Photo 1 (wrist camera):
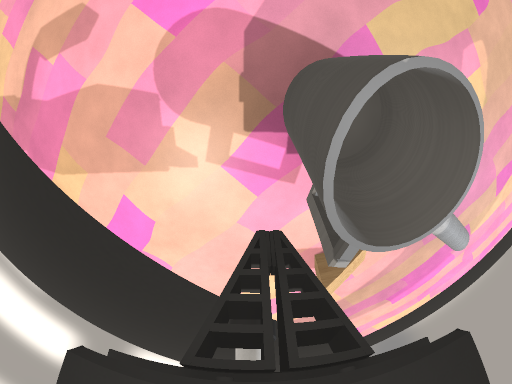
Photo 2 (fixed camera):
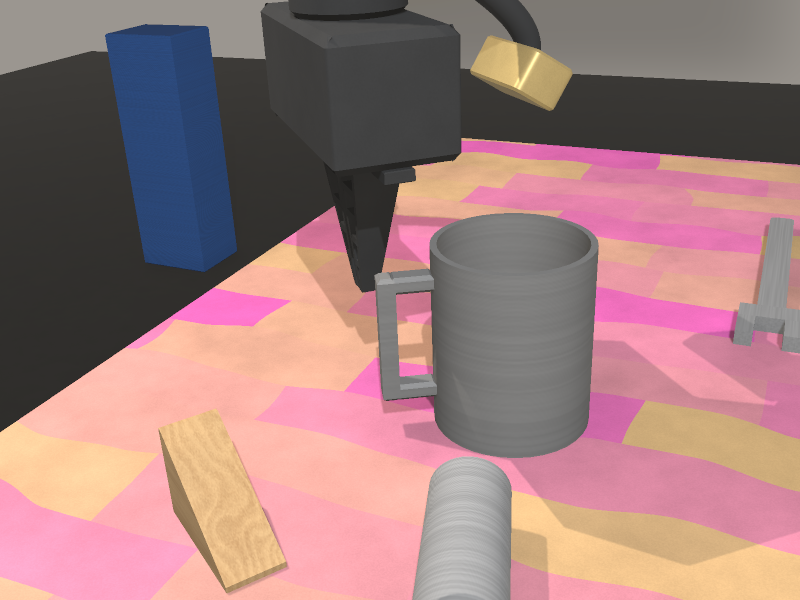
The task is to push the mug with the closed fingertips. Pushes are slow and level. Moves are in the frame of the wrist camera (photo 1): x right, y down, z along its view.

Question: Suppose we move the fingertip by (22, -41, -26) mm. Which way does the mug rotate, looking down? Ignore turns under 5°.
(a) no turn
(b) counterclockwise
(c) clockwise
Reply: c
